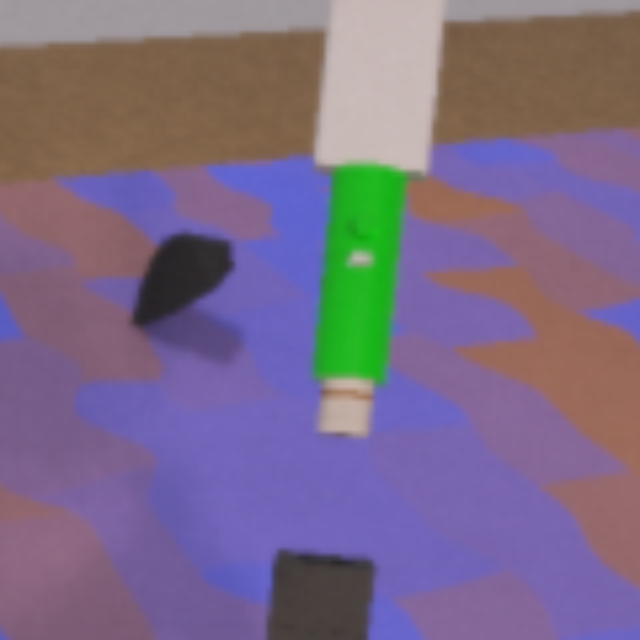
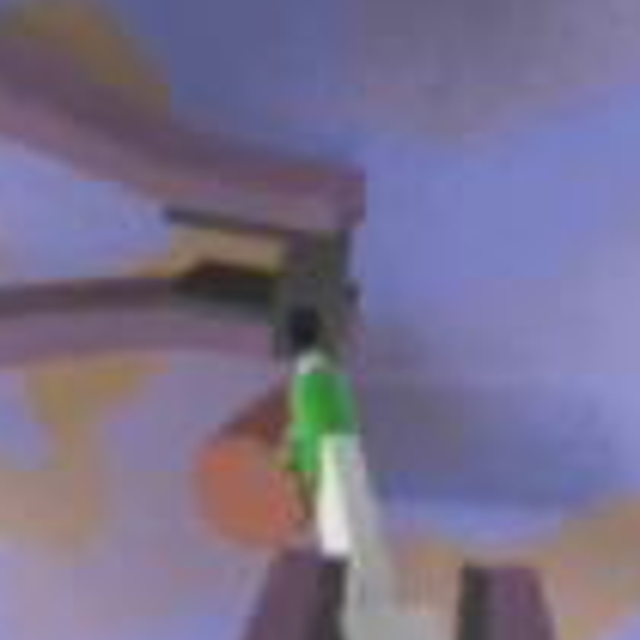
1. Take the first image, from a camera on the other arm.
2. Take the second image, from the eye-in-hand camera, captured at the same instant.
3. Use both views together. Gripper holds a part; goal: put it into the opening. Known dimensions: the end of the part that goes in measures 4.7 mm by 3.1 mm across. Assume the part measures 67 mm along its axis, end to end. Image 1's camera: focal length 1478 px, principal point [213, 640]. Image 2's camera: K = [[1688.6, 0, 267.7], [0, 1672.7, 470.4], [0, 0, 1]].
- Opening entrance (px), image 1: [324, 560]
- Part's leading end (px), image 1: [342, 434]
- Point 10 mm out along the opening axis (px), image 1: [336, 449]
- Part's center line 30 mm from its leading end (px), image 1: [377, 101]
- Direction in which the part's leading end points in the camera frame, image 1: [-0.10, 0.99, 0.02]
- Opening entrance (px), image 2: [304, 325]
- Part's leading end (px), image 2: [313, 372]
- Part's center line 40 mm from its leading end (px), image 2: [359, 575]
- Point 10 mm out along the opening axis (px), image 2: [296, 363]
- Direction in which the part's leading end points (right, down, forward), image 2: [-0.08, -0.50, 0.86]
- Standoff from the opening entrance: 11.2 mm
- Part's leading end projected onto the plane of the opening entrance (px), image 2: [322, 329]
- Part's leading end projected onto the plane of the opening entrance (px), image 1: [329, 557]

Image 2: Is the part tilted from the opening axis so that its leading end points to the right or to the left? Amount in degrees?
Left, 11°

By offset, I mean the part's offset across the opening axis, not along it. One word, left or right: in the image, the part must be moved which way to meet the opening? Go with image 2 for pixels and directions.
left

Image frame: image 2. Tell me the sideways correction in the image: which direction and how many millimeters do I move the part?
Left, 2.1 mm

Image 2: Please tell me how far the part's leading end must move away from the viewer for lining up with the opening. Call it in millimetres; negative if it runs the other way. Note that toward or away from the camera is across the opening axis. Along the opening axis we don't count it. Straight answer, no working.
-0.1

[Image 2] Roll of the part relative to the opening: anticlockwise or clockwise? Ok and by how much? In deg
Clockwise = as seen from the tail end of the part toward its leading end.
Hard to tell from this view: somewhere between 6° clockwise and 28° anticlockwise. A closer look or another angle would help.
